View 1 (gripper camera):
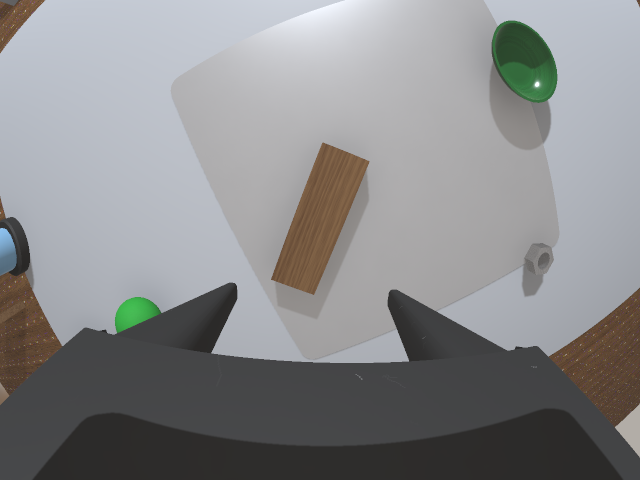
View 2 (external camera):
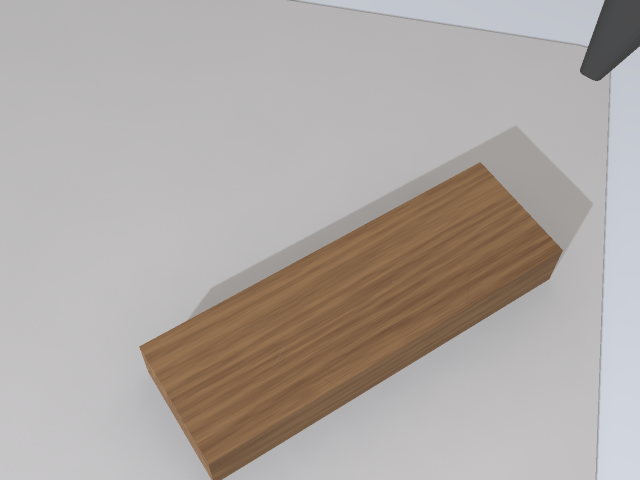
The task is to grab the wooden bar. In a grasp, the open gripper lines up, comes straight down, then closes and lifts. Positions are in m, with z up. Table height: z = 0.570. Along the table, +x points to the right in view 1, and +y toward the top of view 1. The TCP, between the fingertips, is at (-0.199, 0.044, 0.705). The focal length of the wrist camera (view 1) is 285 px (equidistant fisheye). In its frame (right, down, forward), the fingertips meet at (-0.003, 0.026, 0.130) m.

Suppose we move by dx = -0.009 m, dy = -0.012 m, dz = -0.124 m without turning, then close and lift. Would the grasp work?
Yes.
